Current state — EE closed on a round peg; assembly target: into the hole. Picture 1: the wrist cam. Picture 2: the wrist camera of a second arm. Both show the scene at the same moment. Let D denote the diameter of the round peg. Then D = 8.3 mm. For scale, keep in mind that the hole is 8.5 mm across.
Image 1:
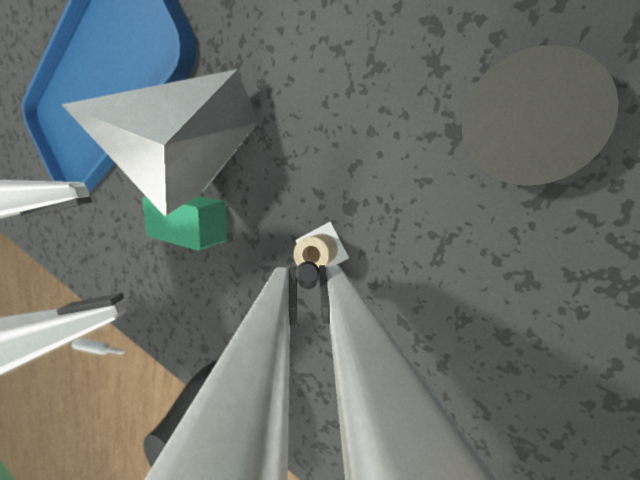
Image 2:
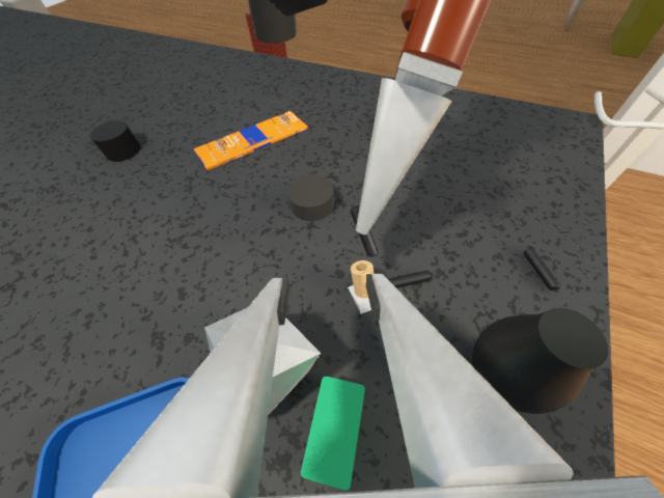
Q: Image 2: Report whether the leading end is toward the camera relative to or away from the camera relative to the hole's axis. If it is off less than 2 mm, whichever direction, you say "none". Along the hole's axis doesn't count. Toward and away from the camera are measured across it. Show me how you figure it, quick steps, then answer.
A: Image 2: leading end at [373, 254], hole at [361, 267]
Image 1: leading end at [307, 279], hole at [311, 254]
Let g be the gap along the axis, d the offset away from image 2's camera, and s the offset to the right in image 2
s ≈ 9.4 mm
In image 2 it looks 7.4 mm out along the axis: 0.78 g + 0.63 d - 0.02 s = 7.4
In image 1 it looks 6.3 mm out along the axis: 0.27 g - 0.9 d + 0.35 s = 6.3
Solving: g = 10.0 mm, d = -0.3 mm
Final answer: none
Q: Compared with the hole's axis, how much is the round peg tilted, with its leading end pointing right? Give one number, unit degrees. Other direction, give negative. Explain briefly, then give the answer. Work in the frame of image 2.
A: Leading end at [373, 254]
30 mm back along its center line: [358, 215]
If it were straight, that would be at [368, 218]
The difference has a component of 9.9 px left
At about 1.52 px/mm, that's 9.9 / 1.52 = 6.5 mm
Its back end leans asin(6.5 / 30) = 13° that way, so its leading end points right
Final answer: 13
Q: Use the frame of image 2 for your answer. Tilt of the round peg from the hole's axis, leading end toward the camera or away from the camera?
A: toward
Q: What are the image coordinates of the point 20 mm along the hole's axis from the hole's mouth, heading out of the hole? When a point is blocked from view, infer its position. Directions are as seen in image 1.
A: [299, 261]
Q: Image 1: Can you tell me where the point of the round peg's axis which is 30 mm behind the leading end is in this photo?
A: [307, 274]
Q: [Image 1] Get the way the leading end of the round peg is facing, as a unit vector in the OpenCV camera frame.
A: [-0.02, 0.18, 0.98]
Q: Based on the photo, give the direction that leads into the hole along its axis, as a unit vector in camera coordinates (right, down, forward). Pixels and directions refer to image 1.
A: [0.23, -0.07, 0.97]
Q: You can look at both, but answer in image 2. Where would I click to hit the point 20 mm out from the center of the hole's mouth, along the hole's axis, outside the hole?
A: [358, 244]
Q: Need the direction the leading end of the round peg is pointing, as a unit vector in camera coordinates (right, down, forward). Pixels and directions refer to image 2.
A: [0.37, 0.88, 0.29]
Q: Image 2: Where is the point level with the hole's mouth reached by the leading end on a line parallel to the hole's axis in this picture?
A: [374, 265]
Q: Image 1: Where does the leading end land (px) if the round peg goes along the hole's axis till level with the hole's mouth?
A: [313, 275]
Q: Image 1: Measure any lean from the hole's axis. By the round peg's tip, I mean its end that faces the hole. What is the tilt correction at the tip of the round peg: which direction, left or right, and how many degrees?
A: Right, 14°
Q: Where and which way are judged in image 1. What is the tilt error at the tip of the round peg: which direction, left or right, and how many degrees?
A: Left, 14°
